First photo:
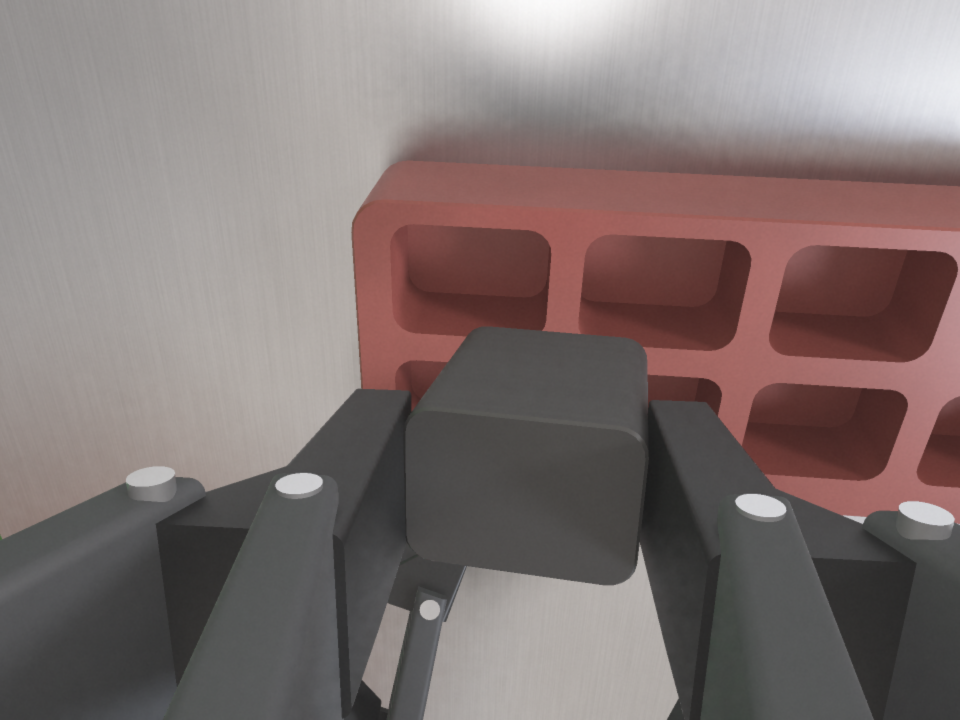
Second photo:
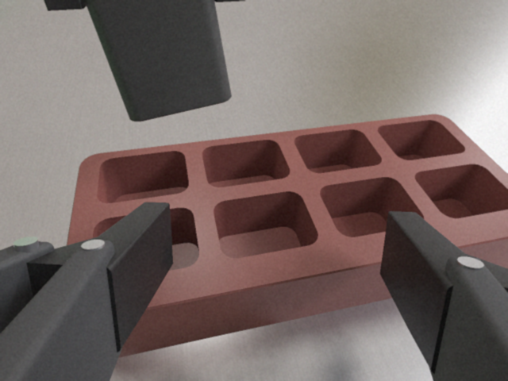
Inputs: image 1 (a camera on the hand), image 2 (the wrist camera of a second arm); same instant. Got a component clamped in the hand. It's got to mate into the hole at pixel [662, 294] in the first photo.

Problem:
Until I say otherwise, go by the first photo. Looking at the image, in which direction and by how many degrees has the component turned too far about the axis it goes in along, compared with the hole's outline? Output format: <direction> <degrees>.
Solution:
counterclockwise 2
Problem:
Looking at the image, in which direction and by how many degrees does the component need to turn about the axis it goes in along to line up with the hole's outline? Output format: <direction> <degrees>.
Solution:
clockwise 2
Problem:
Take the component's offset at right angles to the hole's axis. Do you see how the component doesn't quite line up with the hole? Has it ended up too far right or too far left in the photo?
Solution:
It's ended up too far left.
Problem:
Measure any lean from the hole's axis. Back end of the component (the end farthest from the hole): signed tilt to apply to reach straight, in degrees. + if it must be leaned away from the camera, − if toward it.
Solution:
12°
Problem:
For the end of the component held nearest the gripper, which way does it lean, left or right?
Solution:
left
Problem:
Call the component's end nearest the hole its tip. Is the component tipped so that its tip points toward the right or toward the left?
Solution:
Its tip points toward the right.
